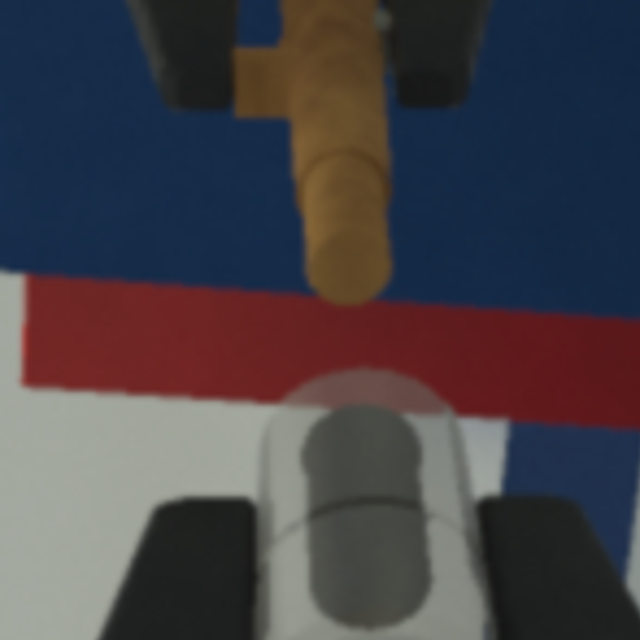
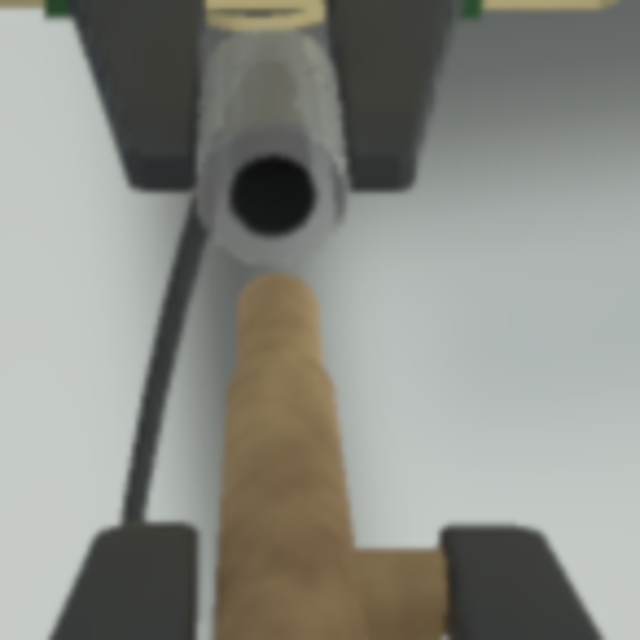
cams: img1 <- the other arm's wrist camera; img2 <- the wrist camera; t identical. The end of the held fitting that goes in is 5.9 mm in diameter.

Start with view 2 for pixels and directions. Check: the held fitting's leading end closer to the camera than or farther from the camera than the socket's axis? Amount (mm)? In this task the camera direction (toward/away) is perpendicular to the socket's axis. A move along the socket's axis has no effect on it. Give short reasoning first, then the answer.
View 2: tip at [277, 309], socket at [272, 197]
View 1: tip at [349, 269], socket at [361, 456]
Let g be the gap along the axis, d the offset away from view 2's camera, and s the offset to the right in view 2
s ≈ 0.1 mm
In view 2 it looks 7.6 mm out along the axis: 0.4 g + 0.92 d = 7.6
In view 1 it looks 12.9 mm out along the axis: 0.53 g - 0.84 d + 0.11 s = 12.9
Solving: g = 22.1 mm, d = -1.4 mm
Answer: 1.4 mm closer

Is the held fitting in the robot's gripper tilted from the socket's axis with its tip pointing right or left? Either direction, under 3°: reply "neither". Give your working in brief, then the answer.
Tip at [277, 309]
30 mm back along its center line: [285, 548]
If it were straight, that would be at [285, 548]
The difference has a component of 0.0 px right
At about 17.39 px/mm, that's 0.0 / 17.39 = 0.0 mm
Its rear end leans asin(0.0 / 30) = 0° that way
Answer: neither

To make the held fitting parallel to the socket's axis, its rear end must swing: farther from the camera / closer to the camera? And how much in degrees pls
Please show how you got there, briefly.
If it were straight, the held fitting would be seen about 27° from end-on
It's seen about 27° from end-on
Its rear end leans 27 - 27 = 0°
Answer: 0°
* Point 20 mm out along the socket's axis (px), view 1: [350, 300]
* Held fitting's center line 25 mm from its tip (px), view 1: [339, 128]
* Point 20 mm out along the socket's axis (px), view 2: [276, 310]
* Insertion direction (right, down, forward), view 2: [0.00, -0.62, 0.78]
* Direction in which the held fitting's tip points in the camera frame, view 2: [0.00, -0.62, 0.78]
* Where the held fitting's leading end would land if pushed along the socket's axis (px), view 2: [272, 182]
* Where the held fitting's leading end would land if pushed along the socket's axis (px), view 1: [361, 438]

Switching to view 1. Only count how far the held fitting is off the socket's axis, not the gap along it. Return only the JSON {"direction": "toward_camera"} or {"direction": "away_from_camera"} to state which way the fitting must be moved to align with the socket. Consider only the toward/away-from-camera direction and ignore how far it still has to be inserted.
{"direction": "away_from_camera"}
